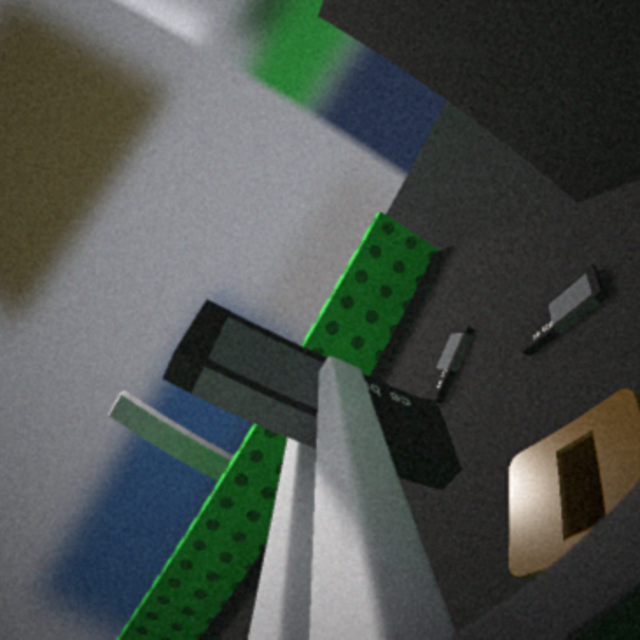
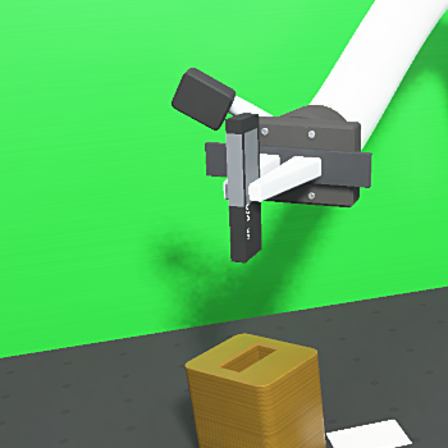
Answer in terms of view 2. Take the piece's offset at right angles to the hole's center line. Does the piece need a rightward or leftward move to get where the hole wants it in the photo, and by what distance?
Leftward, 7 mm
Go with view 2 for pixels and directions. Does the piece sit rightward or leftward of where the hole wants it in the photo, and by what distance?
Rightward, 7 mm
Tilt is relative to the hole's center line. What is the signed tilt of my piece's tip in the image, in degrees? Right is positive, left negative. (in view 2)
-5.1°
